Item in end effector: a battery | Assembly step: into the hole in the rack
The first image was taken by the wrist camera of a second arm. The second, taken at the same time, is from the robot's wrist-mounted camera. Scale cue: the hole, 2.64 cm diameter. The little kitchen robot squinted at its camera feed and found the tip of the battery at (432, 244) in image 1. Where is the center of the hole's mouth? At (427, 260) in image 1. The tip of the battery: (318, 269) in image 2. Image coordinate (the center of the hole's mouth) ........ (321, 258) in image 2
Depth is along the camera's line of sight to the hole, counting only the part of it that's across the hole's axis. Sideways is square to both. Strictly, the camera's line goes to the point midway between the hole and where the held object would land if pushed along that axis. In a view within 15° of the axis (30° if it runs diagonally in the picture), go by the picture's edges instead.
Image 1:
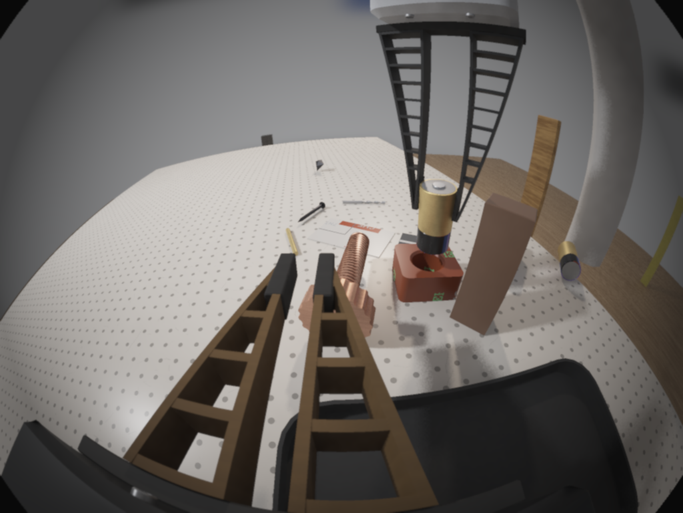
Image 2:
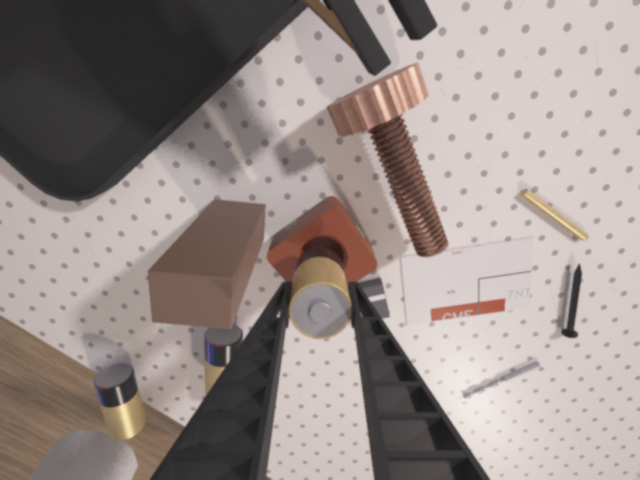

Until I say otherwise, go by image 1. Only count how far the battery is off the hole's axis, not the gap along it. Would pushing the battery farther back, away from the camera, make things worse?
No
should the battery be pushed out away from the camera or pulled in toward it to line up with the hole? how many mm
pushed out away from the camera, 1.5 mm
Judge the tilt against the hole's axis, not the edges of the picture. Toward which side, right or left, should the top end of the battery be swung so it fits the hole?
right
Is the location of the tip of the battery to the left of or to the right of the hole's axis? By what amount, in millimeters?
1.3 mm right
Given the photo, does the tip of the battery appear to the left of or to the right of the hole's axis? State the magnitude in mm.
1.3 mm right
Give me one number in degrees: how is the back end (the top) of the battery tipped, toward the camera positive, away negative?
+7°
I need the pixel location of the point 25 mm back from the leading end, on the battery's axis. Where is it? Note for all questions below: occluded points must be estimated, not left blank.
(435, 217)
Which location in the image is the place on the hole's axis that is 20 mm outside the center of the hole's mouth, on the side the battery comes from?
(431, 239)
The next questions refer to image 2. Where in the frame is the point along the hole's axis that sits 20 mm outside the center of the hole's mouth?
(322, 274)
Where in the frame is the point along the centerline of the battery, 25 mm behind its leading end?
(319, 287)
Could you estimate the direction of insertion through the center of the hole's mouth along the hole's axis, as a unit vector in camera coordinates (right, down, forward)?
[0.00, -0.39, 0.92]
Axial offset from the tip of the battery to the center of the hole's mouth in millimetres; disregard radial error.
16.5 mm
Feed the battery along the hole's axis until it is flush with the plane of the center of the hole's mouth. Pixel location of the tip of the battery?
(318, 256)
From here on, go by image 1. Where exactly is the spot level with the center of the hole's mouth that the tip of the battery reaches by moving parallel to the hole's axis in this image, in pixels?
(429, 261)
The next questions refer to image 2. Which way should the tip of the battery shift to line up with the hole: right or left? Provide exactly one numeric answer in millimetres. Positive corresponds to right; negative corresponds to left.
1.7
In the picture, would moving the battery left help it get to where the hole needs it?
No
